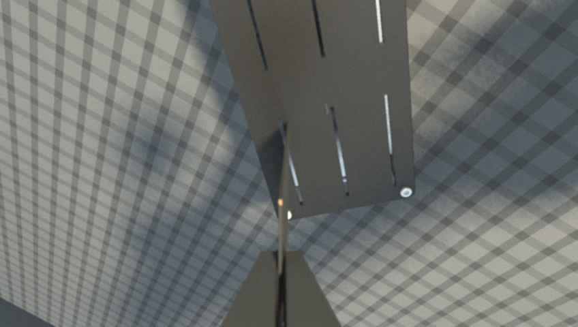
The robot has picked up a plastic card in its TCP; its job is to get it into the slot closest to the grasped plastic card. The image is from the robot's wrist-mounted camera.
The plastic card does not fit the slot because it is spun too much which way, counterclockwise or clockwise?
clockwise

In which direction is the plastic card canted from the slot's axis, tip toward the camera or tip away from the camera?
away

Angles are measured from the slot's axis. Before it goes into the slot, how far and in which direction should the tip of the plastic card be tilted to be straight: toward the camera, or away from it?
13.1° toward the camera

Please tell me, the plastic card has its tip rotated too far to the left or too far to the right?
Too far to the right.

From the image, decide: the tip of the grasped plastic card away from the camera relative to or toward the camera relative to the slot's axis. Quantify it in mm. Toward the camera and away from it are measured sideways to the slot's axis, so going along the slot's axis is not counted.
away, 0.4 mm

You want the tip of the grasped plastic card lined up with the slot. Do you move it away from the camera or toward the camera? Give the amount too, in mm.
toward, 0.4 mm

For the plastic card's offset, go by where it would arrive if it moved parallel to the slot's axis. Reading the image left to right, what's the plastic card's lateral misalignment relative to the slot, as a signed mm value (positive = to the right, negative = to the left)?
-2.0 mm

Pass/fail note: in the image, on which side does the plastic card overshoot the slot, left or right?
Left
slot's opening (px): x=291, y=164
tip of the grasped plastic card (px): x=287, y=174
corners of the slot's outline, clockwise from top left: x=277, y=119, x=281, y=118, x=303, y=204, x=300, y=204
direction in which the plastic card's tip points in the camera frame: [0.02, -0.34, 0.94]
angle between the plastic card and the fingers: 11.7°
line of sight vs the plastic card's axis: 21.8°
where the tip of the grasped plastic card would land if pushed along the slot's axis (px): x=287, y=165
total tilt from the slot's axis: 13.4°
